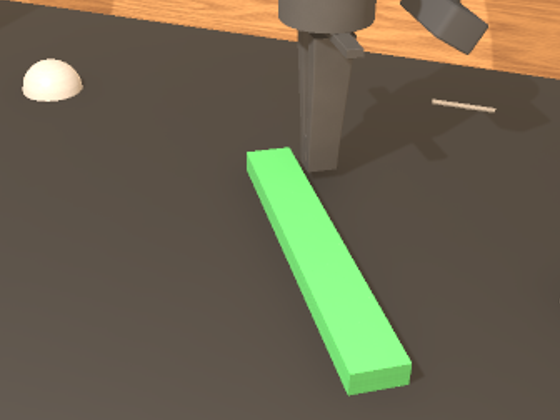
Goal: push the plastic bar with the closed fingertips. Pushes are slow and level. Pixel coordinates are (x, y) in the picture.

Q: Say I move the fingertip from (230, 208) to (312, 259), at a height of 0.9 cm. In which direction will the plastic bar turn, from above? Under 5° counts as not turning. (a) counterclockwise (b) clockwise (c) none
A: c
